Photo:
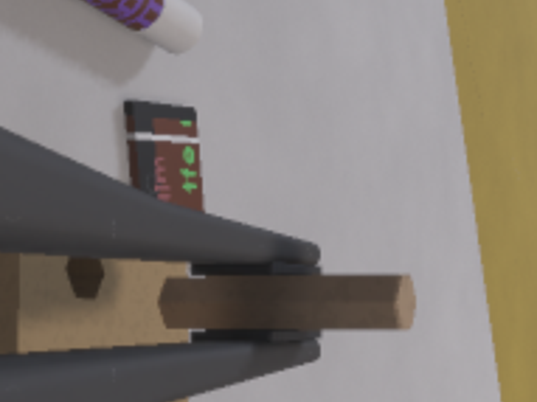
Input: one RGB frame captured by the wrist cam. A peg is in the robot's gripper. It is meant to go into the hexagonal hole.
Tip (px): [171, 302]
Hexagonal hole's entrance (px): [85, 270]
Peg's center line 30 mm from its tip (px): [353, 302]
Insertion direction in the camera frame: [-0.92, 0.05, 0.38]
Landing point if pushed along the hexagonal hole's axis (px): [121, 305]
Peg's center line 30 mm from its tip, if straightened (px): [354, 292]
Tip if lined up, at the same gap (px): [137, 267]
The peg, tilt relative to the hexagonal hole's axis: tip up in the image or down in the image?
Up
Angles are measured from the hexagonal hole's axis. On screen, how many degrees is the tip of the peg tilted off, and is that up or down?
2°, up
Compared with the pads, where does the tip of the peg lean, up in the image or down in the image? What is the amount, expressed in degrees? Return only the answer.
0°
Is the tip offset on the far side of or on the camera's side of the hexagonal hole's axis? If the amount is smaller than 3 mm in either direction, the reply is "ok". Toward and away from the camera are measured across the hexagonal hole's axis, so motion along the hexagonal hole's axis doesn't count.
Far side
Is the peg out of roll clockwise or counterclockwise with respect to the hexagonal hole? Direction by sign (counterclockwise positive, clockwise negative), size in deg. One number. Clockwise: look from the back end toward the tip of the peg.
+3
